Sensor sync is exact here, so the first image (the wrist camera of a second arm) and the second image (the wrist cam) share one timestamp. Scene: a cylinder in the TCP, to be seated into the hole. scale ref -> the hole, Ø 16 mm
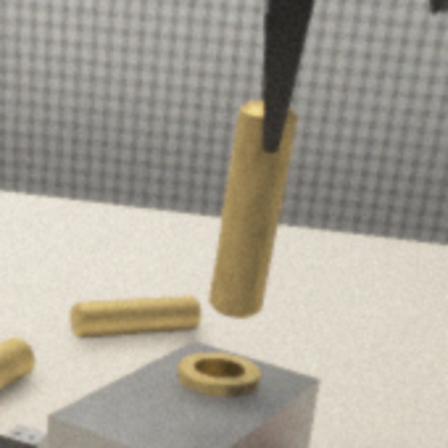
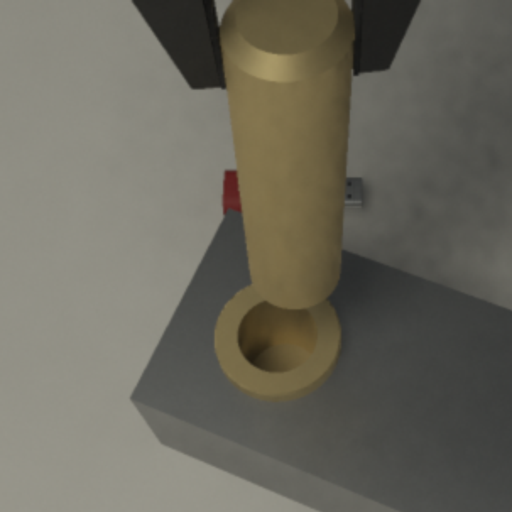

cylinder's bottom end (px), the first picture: (234, 310)
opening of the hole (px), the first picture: (219, 367)
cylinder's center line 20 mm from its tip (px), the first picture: (245, 245)
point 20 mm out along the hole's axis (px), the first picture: (226, 306)
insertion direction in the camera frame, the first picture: [-0.08, 0.92, 0.39]
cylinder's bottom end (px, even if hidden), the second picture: (295, 275)
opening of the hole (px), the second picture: (277, 335)
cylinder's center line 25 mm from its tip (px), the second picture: (292, 190)
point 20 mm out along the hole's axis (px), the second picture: (269, 290)
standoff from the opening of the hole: 20.5 mm
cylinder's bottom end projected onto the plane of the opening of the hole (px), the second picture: (300, 322)
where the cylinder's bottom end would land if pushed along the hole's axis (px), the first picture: (226, 374)
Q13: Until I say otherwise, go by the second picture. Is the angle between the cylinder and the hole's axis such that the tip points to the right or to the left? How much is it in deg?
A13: 2.2° left
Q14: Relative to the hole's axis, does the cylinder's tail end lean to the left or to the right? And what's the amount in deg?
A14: 2.2° right
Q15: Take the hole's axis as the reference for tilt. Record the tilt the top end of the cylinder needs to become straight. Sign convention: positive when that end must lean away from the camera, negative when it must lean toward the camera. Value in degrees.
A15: -2.7°
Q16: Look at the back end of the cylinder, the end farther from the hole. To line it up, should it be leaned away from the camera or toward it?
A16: Toward it
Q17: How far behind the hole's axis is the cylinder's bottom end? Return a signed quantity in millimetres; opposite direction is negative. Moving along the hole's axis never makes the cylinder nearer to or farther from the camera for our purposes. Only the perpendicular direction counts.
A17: 1.9
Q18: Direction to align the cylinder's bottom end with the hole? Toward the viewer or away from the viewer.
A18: toward
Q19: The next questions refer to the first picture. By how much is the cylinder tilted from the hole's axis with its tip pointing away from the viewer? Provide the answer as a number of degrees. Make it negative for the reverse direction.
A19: 1.9
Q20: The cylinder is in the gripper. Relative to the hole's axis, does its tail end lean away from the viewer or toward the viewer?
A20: toward
